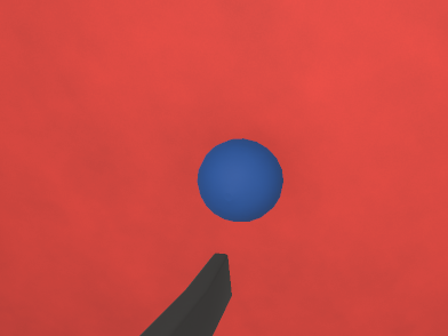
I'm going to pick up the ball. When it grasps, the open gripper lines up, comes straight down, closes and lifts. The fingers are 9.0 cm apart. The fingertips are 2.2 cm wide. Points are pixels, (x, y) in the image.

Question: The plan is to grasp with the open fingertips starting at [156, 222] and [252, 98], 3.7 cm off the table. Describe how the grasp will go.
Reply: It slips out of the fingers as they lift.
